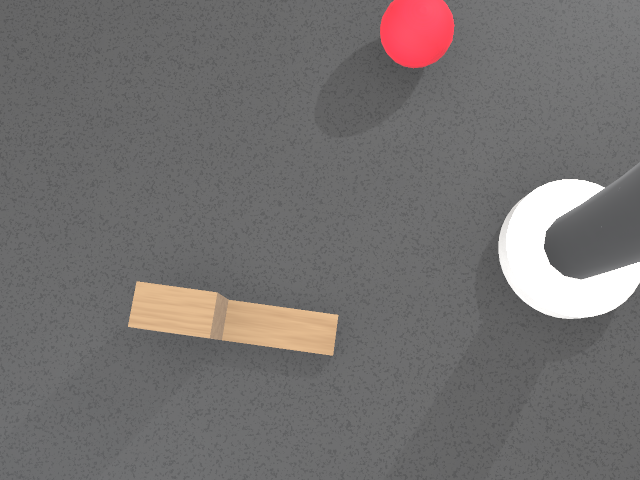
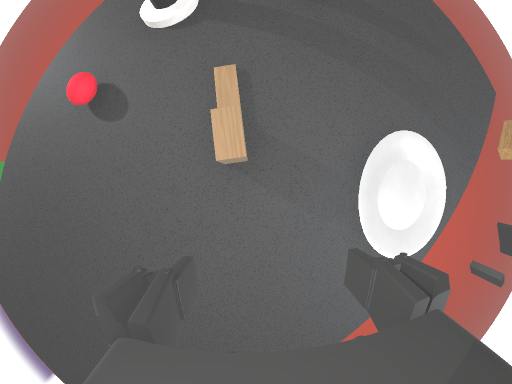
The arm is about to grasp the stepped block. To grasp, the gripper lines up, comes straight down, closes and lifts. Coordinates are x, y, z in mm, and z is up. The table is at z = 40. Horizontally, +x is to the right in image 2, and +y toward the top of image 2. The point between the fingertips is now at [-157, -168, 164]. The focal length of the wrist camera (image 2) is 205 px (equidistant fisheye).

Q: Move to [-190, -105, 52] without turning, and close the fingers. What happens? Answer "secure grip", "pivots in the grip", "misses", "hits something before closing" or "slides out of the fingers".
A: secure grip

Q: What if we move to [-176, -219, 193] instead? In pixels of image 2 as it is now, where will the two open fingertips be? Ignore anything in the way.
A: [166, 362] and [318, 363]

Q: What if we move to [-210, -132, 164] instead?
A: [112, 210] and [257, 209]
